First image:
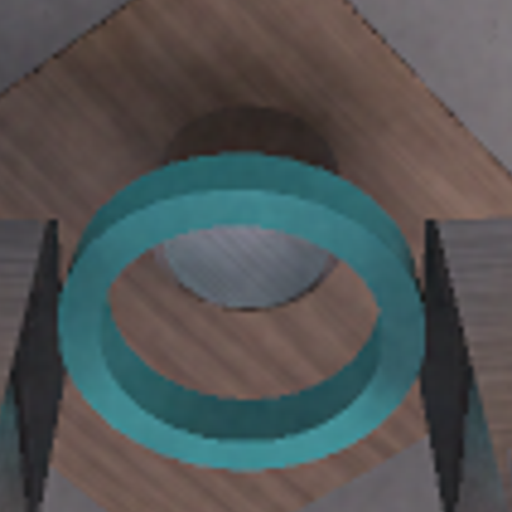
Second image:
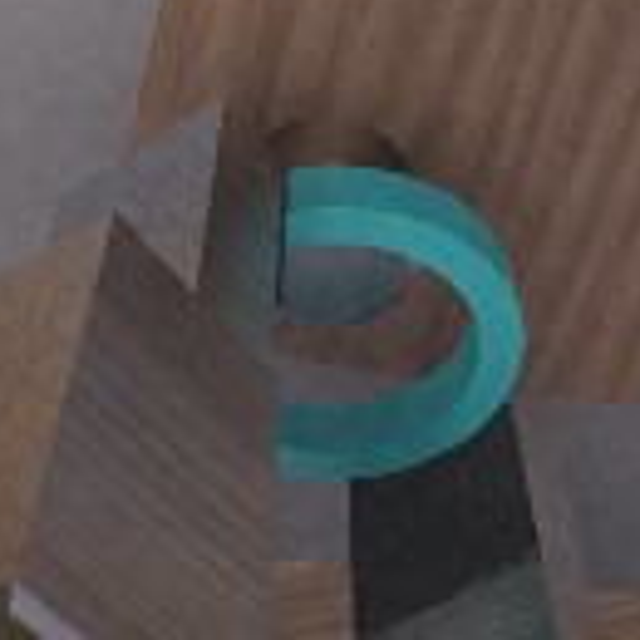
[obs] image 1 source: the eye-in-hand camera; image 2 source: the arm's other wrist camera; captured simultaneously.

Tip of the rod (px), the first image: (247, 244)
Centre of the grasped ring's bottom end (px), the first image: (243, 299)
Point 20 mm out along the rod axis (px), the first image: (246, 341)
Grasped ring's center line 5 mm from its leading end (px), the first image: (241, 323)
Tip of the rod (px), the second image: (324, 260)
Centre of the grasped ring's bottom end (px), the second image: (333, 308)
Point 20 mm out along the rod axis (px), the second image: (325, 360)
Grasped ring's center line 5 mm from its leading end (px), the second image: (334, 335)
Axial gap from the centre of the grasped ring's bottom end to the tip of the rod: 10.4 mm
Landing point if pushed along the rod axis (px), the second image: (332, 259)
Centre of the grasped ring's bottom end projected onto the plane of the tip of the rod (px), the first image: (244, 250)
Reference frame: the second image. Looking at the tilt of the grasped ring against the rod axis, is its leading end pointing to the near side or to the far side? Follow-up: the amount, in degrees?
2 degrees to the near side
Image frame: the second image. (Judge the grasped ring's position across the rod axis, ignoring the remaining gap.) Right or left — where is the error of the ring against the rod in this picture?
Right
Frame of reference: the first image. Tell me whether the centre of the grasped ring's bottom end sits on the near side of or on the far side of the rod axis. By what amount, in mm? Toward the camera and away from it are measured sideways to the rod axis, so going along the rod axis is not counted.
0.9 mm to the far side
